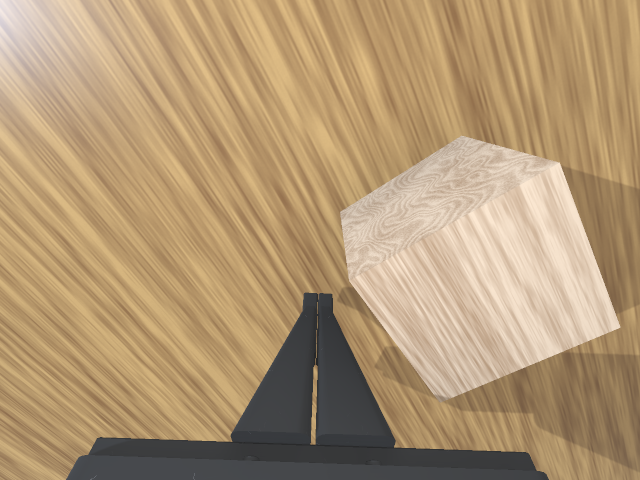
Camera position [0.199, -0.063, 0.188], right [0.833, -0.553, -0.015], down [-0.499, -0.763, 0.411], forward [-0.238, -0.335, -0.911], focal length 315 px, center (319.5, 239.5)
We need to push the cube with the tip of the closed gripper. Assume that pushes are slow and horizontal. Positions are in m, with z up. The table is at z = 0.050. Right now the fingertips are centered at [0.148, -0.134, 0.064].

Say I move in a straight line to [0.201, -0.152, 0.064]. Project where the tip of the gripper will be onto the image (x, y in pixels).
[436, 276]

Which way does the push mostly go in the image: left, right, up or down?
right

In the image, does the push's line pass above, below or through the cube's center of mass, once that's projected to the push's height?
Below it

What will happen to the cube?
It slides, and turns counterclockwise by about 40° (seen from above).
